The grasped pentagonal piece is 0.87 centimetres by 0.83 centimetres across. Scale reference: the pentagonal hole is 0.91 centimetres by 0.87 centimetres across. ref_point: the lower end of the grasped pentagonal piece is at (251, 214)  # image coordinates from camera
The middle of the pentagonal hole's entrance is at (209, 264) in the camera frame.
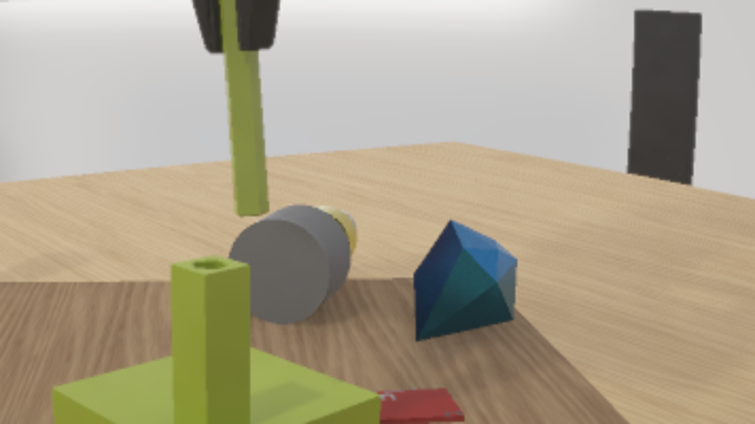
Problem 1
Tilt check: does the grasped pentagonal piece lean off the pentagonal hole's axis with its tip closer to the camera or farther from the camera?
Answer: Closer
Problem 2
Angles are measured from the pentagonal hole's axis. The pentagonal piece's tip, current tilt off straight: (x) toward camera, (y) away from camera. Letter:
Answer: x
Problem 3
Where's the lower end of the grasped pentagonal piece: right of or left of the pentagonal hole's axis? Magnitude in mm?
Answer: Right, 10 mm
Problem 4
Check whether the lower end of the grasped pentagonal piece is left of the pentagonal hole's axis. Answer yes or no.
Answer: No
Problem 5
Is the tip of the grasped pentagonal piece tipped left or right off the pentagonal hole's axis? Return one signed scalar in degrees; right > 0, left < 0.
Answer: 4
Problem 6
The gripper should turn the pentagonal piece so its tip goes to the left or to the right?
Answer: So the tip goes to the left.
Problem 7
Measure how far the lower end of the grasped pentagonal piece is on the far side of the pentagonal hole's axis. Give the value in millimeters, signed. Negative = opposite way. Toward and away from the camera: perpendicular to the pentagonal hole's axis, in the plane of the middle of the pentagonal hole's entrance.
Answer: 6
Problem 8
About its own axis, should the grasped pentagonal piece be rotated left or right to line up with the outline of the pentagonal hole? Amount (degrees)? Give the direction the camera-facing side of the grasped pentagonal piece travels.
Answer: Unclear from this view: probably between 8 degrees left and 20 degrees right. A closer look or another angle would help.
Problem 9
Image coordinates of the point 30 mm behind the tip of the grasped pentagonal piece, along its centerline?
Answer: (242, 93)
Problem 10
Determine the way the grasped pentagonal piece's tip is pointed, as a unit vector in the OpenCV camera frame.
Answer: [0.07, 0.98, 0.16]
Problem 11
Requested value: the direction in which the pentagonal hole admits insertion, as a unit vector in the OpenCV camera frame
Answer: [0.00, 0.97, 0.24]
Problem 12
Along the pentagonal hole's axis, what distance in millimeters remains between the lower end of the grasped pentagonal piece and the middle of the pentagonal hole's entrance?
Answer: 11 mm
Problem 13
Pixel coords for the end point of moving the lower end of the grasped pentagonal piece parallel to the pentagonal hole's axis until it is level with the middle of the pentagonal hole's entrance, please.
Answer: (251, 258)
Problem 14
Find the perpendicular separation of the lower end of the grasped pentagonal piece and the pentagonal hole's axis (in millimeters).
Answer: 12 mm
